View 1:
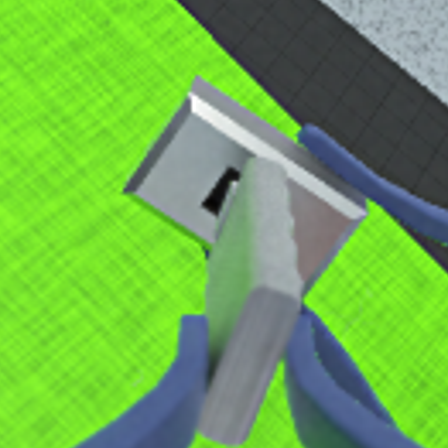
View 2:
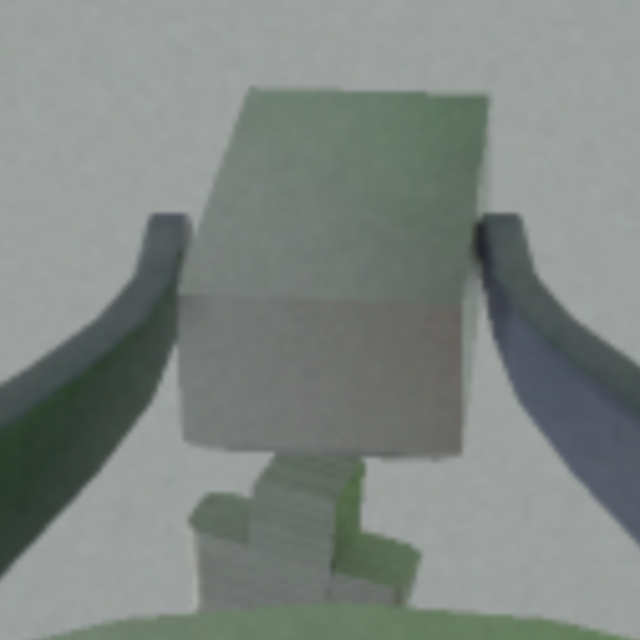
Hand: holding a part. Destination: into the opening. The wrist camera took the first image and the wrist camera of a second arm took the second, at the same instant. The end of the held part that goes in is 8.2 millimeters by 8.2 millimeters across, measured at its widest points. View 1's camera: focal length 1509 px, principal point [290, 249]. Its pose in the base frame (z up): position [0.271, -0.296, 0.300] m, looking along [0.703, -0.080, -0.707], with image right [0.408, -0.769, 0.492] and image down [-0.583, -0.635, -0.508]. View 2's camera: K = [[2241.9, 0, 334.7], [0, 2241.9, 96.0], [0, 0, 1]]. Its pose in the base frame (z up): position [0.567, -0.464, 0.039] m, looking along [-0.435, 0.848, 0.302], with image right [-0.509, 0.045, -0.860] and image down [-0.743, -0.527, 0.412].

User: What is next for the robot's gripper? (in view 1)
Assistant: Swing the part's rear end 2° to the left and 5° away from the viewer, pivoting on its tip. Roll it 13° clockwise, as seen from its rear end. Move the part 0.002 m to the left and 0.003 m away from the viewer. Then push it straight in.

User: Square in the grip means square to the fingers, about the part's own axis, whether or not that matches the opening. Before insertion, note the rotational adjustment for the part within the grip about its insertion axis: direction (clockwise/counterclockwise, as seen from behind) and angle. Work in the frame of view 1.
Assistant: Counterclockwise, 22°

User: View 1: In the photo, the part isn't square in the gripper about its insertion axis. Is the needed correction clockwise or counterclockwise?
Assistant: Counterclockwise

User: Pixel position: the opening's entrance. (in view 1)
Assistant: [236, 200]

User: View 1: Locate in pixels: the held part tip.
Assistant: [246, 210]

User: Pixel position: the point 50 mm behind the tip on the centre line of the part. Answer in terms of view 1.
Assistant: [247, 294]

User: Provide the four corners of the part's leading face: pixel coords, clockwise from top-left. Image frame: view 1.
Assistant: [233, 181], [275, 197], [259, 238], [216, 222]

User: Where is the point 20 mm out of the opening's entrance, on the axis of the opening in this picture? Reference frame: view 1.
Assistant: [229, 236]

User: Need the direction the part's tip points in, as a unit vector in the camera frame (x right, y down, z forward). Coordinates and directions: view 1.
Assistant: [-0.03, -0.26, 0.97]

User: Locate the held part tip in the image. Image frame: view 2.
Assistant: [310, 470]

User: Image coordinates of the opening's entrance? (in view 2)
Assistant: [348, 334]

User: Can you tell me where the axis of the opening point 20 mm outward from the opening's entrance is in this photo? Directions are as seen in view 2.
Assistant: [352, 518]

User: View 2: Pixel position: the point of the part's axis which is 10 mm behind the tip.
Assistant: [302, 557]

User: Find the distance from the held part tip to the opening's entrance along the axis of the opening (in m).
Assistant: 0.014 m

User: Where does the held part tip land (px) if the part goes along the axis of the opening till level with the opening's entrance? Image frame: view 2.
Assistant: [305, 335]

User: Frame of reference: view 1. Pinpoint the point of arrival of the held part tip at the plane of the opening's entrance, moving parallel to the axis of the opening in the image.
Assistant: [250, 184]
